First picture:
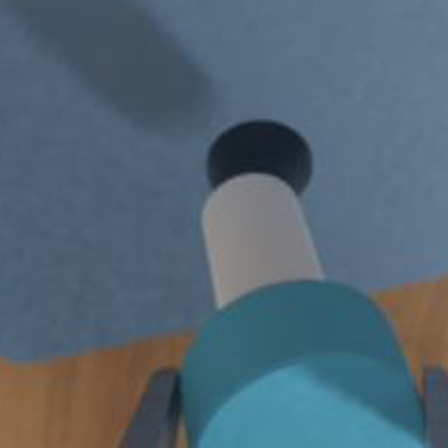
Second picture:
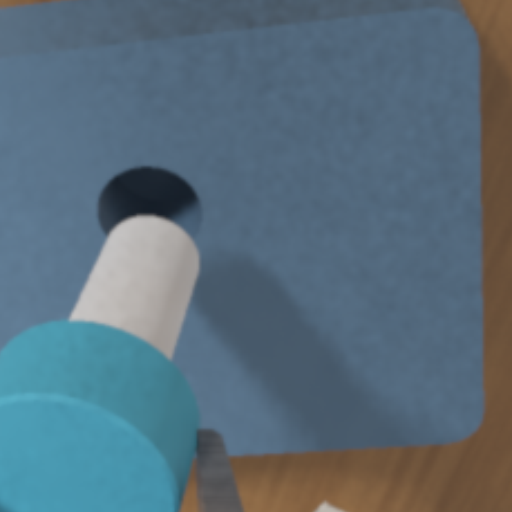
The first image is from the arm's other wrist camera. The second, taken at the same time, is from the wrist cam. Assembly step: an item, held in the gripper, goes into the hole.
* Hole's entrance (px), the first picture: (259, 166)
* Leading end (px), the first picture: (251, 215)
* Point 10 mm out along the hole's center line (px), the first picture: (261, 203)
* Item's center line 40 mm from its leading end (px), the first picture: (304, 420)
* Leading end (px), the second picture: (152, 258)
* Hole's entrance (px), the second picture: (149, 213)
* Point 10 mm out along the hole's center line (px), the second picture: (142, 249)
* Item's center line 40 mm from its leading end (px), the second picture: (72, 460)
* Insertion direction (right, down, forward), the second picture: [0.08, -0.47, 0.88]
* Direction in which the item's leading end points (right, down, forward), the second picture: [0.21, -0.47, 0.86]
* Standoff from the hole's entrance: 12.5 mm
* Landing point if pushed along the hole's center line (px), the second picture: (159, 212)
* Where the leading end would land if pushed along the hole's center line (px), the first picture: (249, 168)
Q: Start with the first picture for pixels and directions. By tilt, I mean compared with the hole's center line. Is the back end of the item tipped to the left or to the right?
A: right
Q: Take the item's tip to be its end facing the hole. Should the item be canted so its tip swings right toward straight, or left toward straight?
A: Right
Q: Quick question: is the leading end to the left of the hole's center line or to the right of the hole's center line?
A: Left
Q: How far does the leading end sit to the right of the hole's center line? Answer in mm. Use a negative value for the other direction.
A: -1.5
